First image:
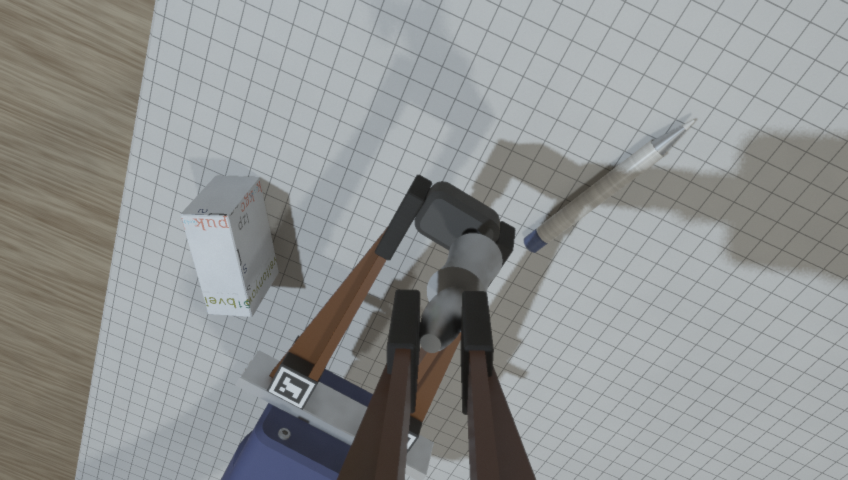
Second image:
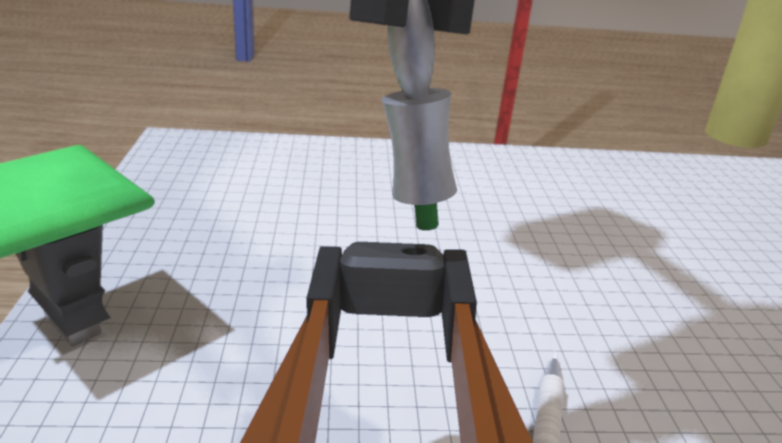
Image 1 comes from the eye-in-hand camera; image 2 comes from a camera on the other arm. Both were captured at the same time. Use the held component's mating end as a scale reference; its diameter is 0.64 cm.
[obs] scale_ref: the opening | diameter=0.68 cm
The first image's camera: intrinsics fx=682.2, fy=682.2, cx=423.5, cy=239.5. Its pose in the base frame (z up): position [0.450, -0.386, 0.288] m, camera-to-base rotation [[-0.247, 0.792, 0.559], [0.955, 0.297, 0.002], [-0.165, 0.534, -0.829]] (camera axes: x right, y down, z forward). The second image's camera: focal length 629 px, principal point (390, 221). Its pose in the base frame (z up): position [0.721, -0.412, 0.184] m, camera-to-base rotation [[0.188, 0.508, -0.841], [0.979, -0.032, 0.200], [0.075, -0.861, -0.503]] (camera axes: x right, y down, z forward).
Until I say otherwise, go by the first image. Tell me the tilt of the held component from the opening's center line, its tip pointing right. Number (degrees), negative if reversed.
10

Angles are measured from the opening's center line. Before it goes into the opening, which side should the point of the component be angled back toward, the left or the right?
It should be angled back toward the left.
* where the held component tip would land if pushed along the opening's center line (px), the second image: (426, 249)
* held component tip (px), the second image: (427, 226)
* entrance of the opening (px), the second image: (414, 250)
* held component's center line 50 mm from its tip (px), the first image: (444, 316)
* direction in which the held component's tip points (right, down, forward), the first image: [0.27, -0.37, 0.89]
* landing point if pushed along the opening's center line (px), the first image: (481, 240)
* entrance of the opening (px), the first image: (471, 237)
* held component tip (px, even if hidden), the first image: (481, 246)
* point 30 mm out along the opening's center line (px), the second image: (418, 144)

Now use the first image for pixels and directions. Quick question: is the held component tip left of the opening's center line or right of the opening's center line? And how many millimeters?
right, 3.6 mm

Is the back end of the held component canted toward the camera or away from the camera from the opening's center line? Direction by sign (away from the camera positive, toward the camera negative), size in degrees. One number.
4

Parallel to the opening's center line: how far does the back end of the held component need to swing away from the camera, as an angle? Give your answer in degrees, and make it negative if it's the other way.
-4

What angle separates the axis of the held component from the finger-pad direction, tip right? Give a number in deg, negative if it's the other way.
14
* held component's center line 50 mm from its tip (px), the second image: (411, 42)

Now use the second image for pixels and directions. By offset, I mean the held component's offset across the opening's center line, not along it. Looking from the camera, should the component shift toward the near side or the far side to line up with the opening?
Near side

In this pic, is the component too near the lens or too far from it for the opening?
Too far
